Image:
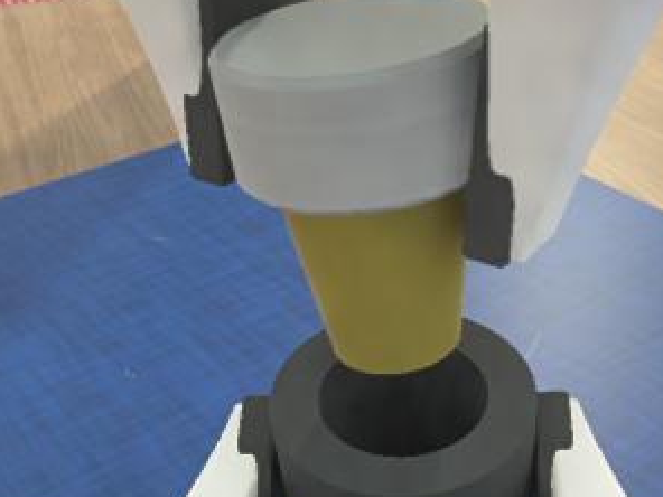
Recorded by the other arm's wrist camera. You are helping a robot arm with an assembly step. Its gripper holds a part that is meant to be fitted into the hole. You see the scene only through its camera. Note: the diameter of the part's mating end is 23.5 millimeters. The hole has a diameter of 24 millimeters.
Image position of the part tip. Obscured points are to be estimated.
[396, 337]
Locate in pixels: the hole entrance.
[402, 394]
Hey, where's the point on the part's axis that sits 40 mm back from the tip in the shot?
[353, 33]
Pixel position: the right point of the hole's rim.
[487, 389]
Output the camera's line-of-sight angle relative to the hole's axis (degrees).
46.1°
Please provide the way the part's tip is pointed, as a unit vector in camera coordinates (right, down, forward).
[0.11, 0.75, 0.65]
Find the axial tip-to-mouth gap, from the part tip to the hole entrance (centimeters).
0.57 cm
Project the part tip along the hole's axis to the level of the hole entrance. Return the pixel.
[398, 367]
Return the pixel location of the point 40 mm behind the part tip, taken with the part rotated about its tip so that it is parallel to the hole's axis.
[380, 50]
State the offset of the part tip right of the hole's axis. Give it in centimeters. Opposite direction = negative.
-0.04
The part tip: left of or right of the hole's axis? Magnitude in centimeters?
left, 0.04 cm
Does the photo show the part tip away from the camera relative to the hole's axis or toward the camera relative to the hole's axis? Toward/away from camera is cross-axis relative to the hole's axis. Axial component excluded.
away
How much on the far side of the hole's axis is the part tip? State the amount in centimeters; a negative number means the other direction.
0.56
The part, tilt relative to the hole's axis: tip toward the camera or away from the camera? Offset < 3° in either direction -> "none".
toward
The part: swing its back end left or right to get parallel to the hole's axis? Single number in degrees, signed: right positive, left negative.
4.2
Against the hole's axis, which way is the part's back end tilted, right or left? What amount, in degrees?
left, 4.2°
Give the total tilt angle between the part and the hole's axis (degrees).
9.0°
